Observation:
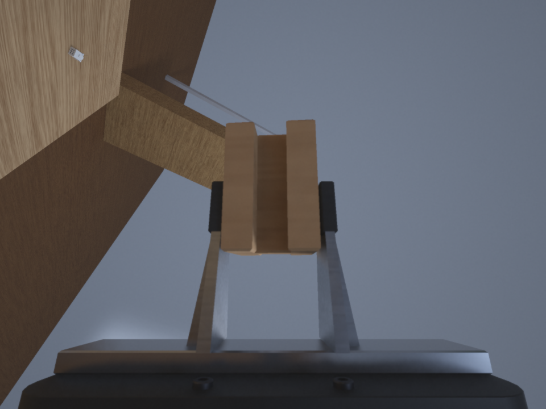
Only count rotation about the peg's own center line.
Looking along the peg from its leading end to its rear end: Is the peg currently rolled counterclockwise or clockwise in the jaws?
clockwise
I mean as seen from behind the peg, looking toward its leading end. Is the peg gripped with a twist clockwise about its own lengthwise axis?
no
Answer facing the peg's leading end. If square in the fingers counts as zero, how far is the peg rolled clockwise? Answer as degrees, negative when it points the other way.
4
